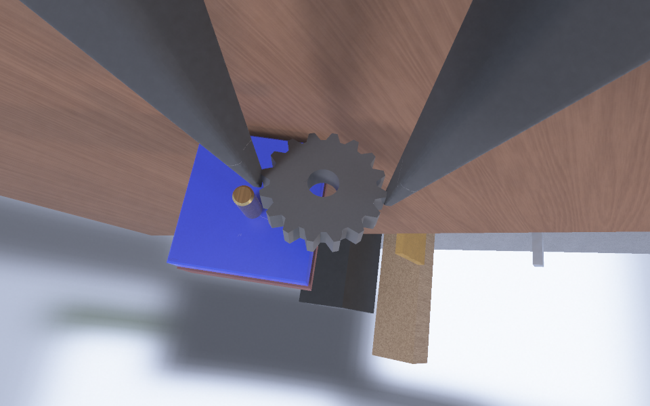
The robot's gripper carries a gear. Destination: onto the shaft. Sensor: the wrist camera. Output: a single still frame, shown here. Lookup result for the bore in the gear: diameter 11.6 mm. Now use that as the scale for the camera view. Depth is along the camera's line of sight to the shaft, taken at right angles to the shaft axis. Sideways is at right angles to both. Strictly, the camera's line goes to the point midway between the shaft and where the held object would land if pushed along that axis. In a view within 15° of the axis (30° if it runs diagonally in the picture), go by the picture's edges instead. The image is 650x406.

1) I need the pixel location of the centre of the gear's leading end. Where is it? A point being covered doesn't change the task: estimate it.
(322,195)
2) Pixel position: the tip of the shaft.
(242,194)
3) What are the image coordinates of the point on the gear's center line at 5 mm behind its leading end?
(323,189)
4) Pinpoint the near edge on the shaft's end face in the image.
(245,202)
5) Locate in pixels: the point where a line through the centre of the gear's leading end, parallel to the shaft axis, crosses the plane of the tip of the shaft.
(322,204)
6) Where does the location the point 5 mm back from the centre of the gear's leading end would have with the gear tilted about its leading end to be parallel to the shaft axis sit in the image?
(322,191)
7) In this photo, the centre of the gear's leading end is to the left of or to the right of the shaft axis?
right
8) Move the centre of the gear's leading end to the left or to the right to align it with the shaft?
left
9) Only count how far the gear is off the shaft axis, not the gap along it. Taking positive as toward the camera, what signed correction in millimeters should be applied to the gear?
-16 mm
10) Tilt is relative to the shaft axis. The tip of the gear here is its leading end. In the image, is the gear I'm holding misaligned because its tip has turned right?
No
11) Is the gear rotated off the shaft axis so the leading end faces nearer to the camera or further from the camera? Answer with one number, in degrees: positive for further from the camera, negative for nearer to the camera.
-10
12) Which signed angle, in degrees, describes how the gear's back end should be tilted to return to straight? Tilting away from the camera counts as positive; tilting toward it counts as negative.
-10°
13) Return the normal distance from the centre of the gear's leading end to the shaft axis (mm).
34 mm
